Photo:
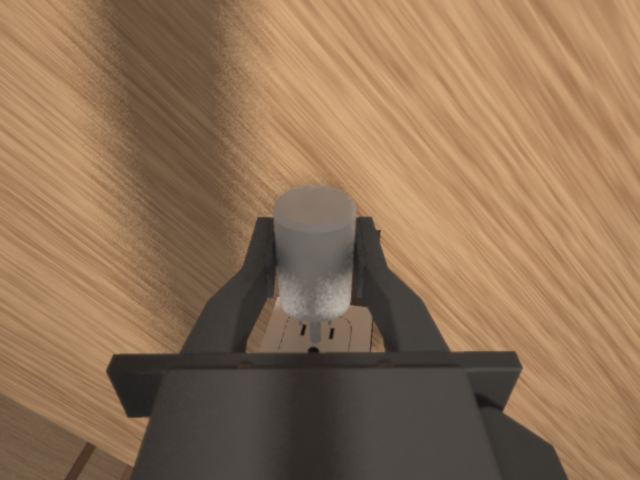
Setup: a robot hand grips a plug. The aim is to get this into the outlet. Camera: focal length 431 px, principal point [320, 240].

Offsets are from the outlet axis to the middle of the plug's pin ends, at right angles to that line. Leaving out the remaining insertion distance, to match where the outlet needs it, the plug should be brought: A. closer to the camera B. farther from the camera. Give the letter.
A

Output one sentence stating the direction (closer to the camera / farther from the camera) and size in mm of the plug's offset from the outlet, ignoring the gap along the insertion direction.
The plug is 2.3 mm farther from the camera.

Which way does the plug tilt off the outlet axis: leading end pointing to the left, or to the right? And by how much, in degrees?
0°

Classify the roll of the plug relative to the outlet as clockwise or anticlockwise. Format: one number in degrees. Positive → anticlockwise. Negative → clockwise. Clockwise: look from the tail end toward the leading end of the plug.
10

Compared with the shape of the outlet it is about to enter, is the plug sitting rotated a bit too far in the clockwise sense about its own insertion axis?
No
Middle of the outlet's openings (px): [315, 340]
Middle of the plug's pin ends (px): [315, 329]
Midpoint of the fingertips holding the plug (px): [314, 233]
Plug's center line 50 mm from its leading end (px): [314, 235]
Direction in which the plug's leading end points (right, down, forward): [0.00, 0.80, 0.60]

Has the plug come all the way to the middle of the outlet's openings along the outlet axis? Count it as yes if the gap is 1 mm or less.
No
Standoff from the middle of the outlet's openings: 4.7 mm
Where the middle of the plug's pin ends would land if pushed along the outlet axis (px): [315, 336]
